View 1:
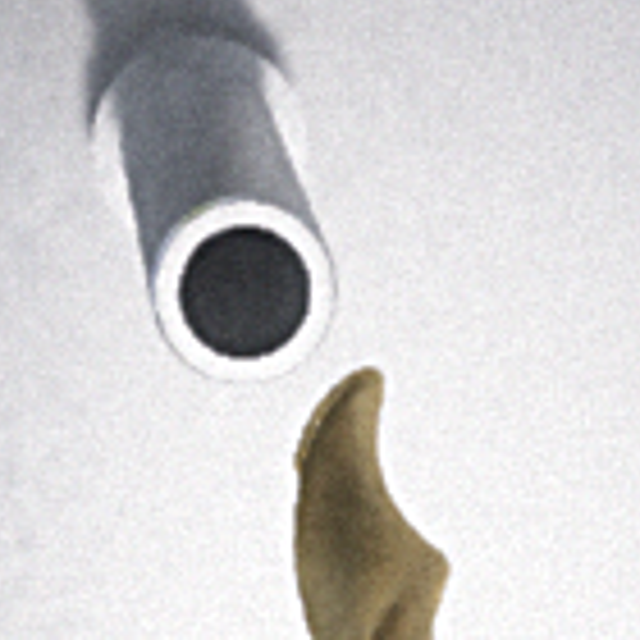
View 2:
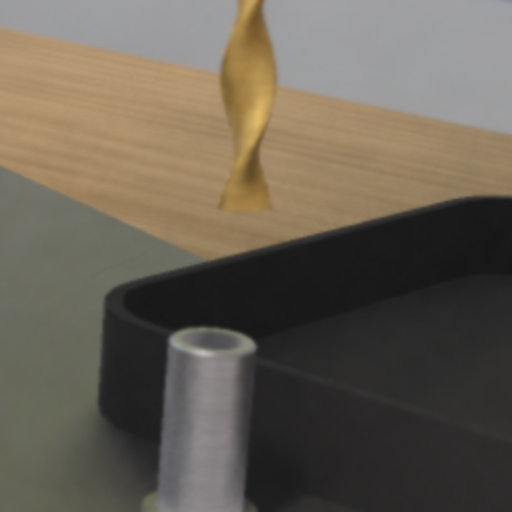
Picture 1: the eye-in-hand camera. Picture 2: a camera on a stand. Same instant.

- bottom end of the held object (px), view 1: (340, 424)
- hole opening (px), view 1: (245, 292)
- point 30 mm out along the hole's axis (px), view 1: (330, 570)
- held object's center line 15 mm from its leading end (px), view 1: (376, 588)
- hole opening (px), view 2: (213, 340)
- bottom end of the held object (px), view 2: (244, 208)
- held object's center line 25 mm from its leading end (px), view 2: (250, 16)
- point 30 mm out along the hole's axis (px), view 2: (230, 120)
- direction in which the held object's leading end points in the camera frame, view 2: [-0.07, 0.95, 0.31]
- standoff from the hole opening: 18.7 mm
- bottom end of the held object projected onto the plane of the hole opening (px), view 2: (233, 343)
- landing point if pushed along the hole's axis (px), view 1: (285, 272)
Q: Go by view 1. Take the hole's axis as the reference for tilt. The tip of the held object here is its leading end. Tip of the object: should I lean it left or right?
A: Left.
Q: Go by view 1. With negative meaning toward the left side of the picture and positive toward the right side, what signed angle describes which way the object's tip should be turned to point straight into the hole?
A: -4°
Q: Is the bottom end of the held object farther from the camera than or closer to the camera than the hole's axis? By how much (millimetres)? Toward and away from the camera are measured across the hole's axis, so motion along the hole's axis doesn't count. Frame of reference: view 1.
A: closer, 0.4 mm
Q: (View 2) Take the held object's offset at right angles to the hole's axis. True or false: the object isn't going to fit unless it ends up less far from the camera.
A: False
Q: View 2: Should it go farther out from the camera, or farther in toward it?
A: Farther out from the camera, 0.6 mm.
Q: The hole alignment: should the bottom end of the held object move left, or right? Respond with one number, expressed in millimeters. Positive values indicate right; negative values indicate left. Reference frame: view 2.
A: -2.7
